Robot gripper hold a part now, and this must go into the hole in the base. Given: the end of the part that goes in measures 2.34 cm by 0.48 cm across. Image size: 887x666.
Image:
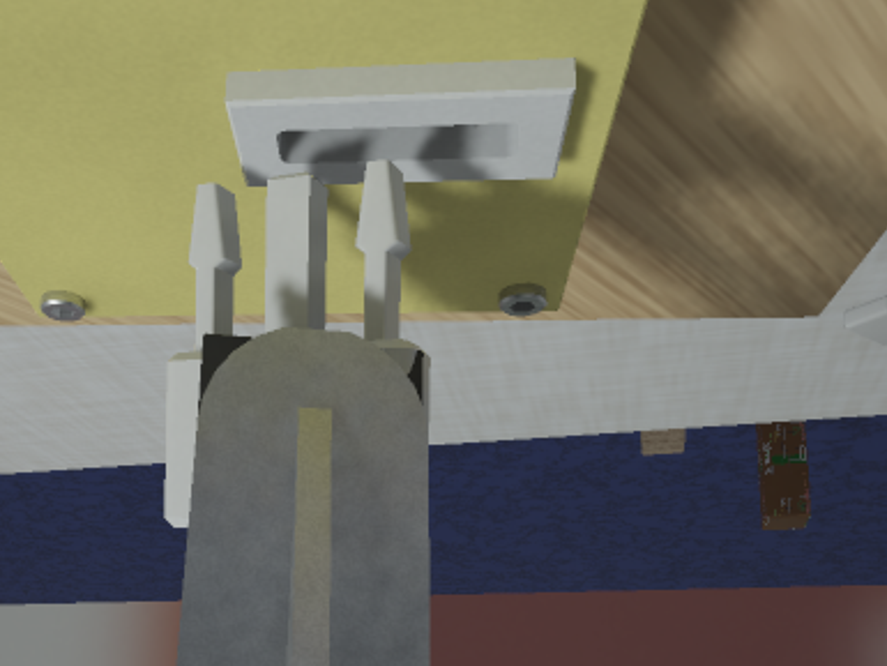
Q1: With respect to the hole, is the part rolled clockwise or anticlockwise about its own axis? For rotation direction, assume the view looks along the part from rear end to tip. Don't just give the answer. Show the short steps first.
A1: Across its tip, its midline runs from [206, 191] to [396, 166]
Matched to the hole, that would run from [196, 182] to [401, 176]
So it's rolled about 18° anticlockwise
So: Anticlockwise

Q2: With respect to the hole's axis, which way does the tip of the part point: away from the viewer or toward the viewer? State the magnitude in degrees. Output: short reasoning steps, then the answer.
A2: If it were straight, the part would be seen about 57° from end-on
It's seen about 73° from end-on
Its rear end leans 73 - 57 = 16° away from the viewer, so its tip points toward the viewer
So: Toward, 16°

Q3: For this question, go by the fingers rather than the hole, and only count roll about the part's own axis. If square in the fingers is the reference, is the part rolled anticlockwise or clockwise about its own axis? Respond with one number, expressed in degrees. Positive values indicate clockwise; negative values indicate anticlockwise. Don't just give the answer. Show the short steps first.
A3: Across its tip, its midline runs from [206, 191] to [396, 166]
Square in the fingers, that would run from [194, 175] to [399, 183]
So it's rolled about 30° anticlockwise
So: -30

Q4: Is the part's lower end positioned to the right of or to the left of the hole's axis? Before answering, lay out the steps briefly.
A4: Tip at [297, 179], hole at [397, 144]
Gap along the axis ≈ 3.6 mm
Pushed straight in, it lands at [299, 148]
Its miss has a component of 97.8 px to the left
Scale that way ≈ 9.81 px/mm
Offset = 97.8 / 9.81 = 10.0 mm
So: Left
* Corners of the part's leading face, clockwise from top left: [195, 185], [388, 159], [404, 173], [217, 197]
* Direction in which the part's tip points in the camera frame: [0.02, -1.00, -0.03]
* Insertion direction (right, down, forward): [0.05, -0.97, 0.23]
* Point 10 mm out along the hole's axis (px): [395, 233]
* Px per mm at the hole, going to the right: 9.9
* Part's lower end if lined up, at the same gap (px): [396, 175]
